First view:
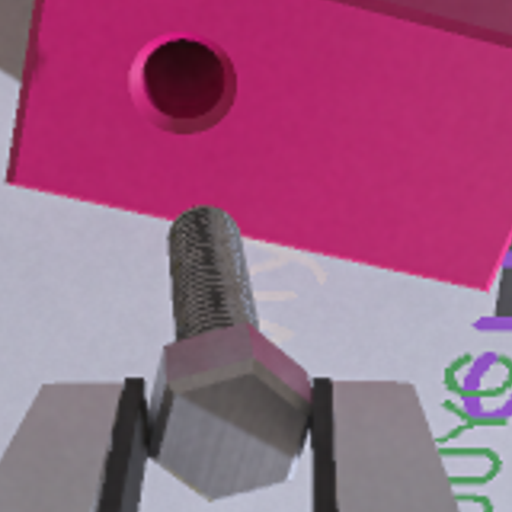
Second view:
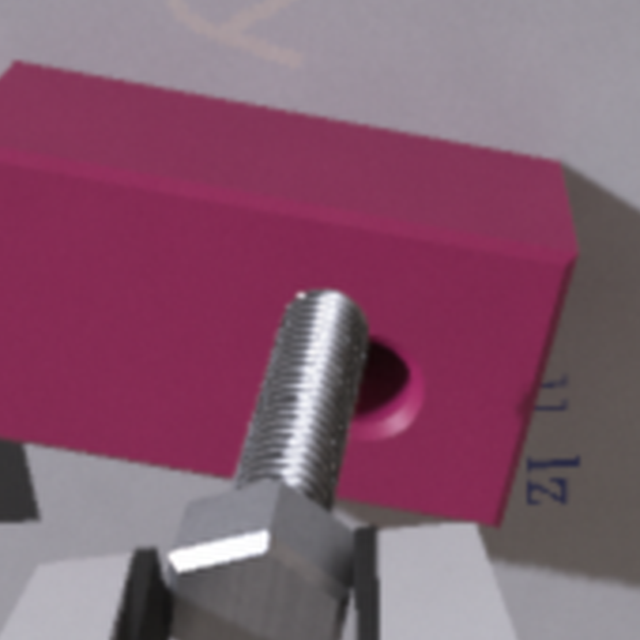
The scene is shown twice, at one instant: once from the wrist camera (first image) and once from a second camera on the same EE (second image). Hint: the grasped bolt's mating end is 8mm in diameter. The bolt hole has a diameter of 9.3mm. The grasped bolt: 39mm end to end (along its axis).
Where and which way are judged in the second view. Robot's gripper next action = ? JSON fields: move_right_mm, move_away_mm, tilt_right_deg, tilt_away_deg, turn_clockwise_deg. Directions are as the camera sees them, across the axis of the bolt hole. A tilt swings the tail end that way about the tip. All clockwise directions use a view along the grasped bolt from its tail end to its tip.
{"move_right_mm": 4.5, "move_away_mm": 11.7, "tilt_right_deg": 3, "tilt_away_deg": -6, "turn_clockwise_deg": 0}
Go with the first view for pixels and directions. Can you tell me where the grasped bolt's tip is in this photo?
[203, 237]
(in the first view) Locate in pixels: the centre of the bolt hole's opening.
[183, 84]
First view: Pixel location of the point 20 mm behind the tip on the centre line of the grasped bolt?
[216, 325]
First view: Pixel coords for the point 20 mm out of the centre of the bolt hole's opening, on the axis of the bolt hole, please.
[179, 167]
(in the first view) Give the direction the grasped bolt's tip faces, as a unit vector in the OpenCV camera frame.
[-0.10, -0.53, 0.84]
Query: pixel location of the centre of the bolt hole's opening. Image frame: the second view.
[365, 388]
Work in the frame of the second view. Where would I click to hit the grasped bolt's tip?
[325, 326]
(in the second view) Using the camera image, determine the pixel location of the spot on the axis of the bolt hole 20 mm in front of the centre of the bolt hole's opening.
[355, 491]
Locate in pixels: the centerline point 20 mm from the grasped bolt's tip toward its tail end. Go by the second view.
[293, 456]
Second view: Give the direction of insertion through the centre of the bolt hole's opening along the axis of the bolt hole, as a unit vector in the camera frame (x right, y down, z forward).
[0.08, -0.56, 0.83]
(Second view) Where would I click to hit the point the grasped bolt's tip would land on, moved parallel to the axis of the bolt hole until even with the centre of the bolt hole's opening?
[333, 274]
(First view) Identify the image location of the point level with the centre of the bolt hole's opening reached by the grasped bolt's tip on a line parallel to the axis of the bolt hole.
[204, 185]
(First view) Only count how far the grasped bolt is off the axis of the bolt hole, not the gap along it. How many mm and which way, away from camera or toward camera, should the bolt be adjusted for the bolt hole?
12 mm toward the camera.
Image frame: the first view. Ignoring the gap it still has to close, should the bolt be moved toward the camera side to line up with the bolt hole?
Yes
